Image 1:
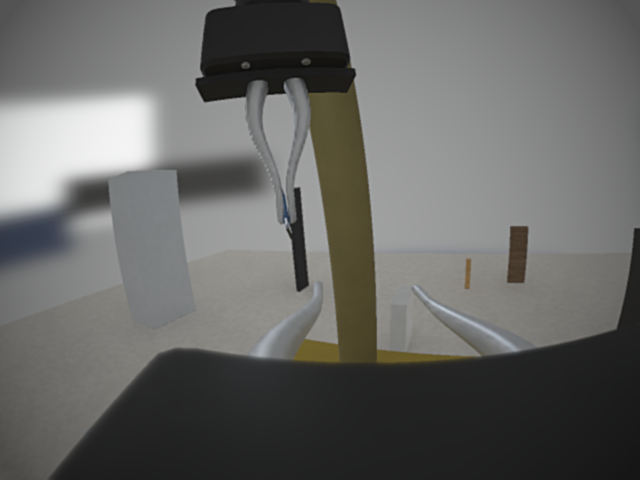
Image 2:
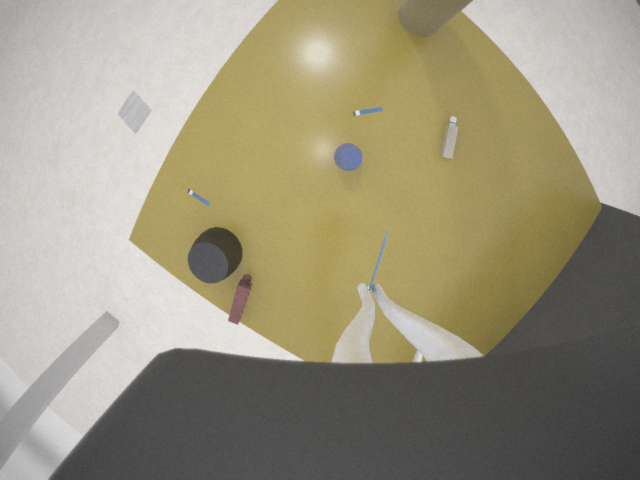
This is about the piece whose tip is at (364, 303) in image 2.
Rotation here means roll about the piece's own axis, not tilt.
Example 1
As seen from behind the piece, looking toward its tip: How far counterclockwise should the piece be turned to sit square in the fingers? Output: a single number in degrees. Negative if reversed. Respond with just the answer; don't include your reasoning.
17
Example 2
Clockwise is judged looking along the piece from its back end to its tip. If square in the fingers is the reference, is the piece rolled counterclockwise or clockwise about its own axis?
clockwise
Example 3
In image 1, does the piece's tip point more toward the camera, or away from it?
toward
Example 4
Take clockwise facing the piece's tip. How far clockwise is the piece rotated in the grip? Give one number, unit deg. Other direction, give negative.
-17
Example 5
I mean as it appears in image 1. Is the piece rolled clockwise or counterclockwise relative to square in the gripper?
counterclockwise
